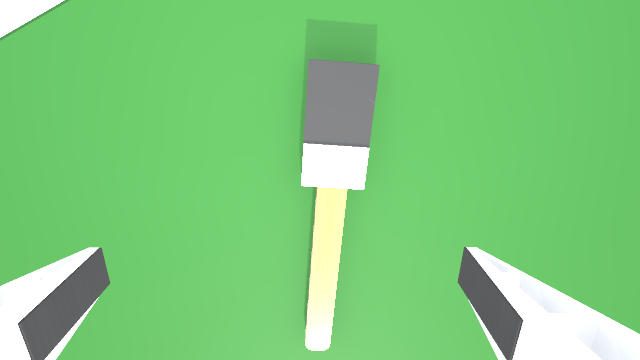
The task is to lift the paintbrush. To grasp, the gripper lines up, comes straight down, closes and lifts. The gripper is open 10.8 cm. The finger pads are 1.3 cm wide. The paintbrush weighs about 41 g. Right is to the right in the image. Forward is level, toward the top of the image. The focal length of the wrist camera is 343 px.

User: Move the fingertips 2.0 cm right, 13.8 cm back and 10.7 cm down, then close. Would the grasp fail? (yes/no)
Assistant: no

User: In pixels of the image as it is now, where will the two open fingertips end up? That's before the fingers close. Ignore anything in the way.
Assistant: [256, 339] and [402, 338]
